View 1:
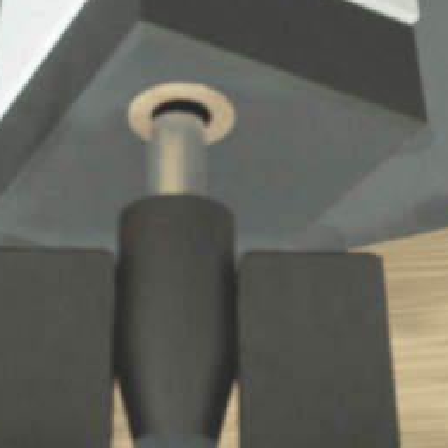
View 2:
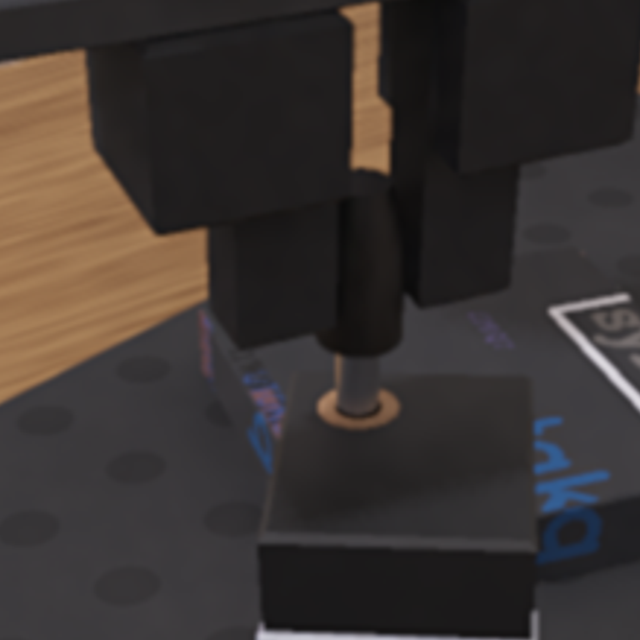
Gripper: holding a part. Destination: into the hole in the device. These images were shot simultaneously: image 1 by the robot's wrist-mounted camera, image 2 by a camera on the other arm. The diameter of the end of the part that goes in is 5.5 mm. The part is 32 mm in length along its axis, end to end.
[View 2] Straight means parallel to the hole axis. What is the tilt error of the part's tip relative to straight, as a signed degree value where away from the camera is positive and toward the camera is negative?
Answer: +4°
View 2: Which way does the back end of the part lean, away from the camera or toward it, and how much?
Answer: Toward the camera, 4 degrees.
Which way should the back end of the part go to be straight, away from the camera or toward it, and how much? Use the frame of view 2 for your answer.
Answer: Away from the camera, 4 degrees.
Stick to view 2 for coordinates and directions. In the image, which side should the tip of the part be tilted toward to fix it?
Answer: Right
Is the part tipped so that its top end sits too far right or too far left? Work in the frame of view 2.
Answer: right
